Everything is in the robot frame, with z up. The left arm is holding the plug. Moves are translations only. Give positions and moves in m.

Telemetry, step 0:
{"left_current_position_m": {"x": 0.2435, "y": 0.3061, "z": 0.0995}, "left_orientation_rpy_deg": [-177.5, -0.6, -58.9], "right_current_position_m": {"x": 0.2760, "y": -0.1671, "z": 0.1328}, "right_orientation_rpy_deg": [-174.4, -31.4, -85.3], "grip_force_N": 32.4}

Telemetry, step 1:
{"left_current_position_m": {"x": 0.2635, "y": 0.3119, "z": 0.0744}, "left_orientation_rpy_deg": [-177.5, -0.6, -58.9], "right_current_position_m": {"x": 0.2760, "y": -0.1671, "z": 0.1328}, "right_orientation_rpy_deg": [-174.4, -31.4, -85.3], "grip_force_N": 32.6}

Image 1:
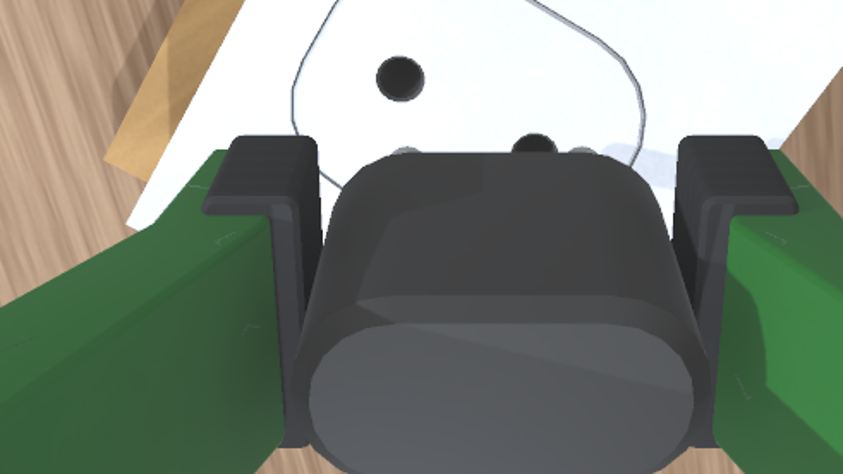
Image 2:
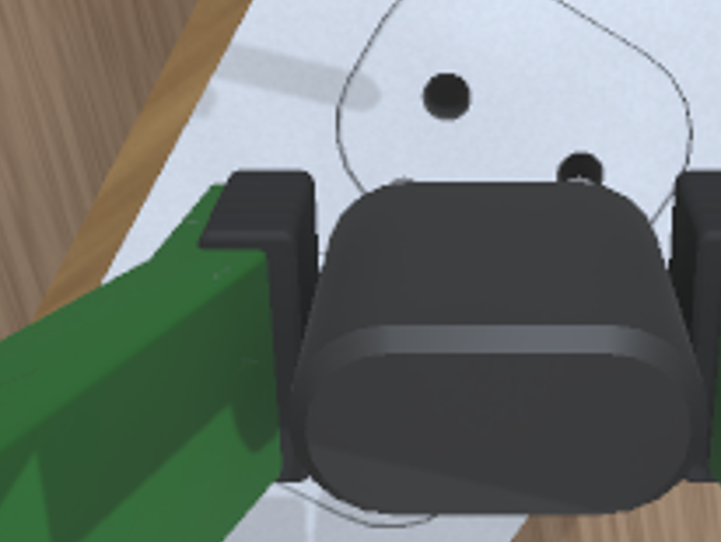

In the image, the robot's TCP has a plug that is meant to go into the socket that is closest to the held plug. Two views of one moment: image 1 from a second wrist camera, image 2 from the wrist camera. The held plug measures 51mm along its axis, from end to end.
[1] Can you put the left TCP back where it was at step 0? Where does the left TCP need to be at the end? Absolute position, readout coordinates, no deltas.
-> {"x": 0.2435, "y": 0.3061, "z": 0.0995}
